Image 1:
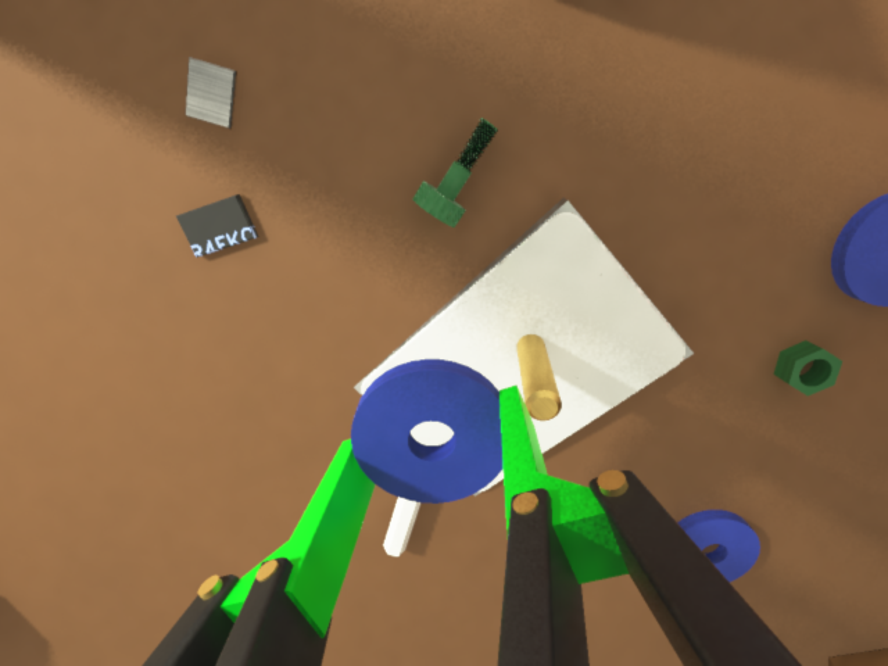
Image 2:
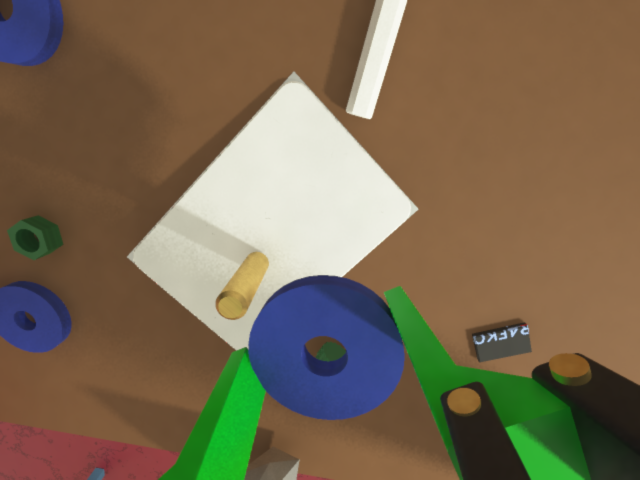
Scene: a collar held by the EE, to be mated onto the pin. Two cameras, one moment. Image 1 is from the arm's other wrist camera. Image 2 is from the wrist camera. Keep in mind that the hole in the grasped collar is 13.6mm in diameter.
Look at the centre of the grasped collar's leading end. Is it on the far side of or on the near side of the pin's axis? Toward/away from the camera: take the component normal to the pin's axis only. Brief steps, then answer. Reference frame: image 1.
Image 1: leading end at [432, 426], pin at [544, 408]
Image 2: leading end at [326, 342], pin at [230, 307]
Let g be the gap along the axis, d the offset away from image 1's camera, and s the offset to the right in image 1
s ≈ -34.5 mm
In image 1 it looks -0.4 mm out along the axis: 0.56 g + 0.81 d + 0.17 s = -0.4
In image 2 it looks -4.6 mm out along the axis: 0.53 g - 0.69 d + 0.5 s = -4.6
Solving: g = 17.2 mm, d = -5.1 mm
So: near side

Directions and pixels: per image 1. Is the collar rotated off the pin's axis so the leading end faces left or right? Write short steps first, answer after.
Leading end at [432, 426]
10 mm back along its center line: [431, 448]
If it were straight, that would be at [428, 448]
The difference has a component of 3.3 px right
At about 3.63 px/mm, that's 3.3 / 3.63 = 0.9 mm
Its rear end leans asin(0.9 / 10) = 5° that way, so its leading end points left
So: left

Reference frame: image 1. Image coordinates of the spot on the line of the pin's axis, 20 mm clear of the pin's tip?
[552, 447]

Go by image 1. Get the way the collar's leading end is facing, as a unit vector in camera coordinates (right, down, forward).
[0.00, -0.40, 0.92]

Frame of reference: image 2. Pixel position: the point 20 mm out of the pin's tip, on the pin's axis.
[211, 339]

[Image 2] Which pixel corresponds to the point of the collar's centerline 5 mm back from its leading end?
[325, 352]

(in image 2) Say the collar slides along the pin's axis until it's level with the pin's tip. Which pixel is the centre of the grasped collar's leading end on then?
[326, 314]

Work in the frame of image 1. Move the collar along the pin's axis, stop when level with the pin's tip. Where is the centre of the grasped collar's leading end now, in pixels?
[438, 395]

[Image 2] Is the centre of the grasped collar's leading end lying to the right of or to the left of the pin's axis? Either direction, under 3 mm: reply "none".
right

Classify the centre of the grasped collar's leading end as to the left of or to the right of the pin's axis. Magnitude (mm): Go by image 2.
right, 34.0 mm
